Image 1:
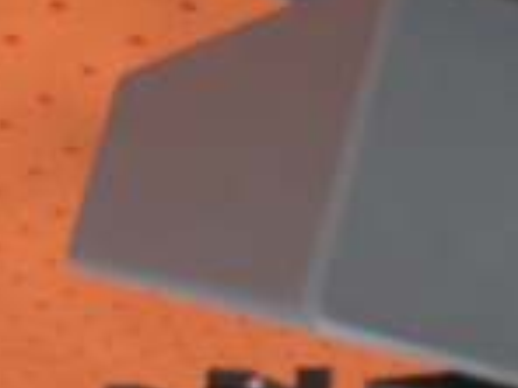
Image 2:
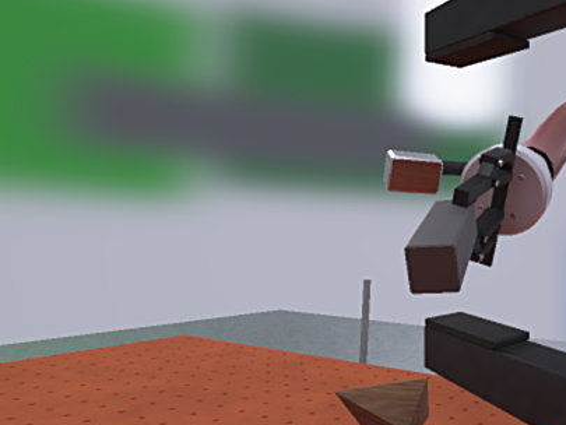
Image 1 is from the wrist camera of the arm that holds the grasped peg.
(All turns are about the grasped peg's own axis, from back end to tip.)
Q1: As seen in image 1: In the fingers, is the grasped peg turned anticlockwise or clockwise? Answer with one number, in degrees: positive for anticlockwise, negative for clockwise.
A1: -16
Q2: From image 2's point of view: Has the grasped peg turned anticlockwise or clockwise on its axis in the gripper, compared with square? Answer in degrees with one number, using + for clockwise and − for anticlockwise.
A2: -16
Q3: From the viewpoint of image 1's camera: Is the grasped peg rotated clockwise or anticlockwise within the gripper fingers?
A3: Clockwise
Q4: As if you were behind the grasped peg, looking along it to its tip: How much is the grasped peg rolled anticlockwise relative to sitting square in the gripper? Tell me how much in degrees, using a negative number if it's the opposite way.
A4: -16
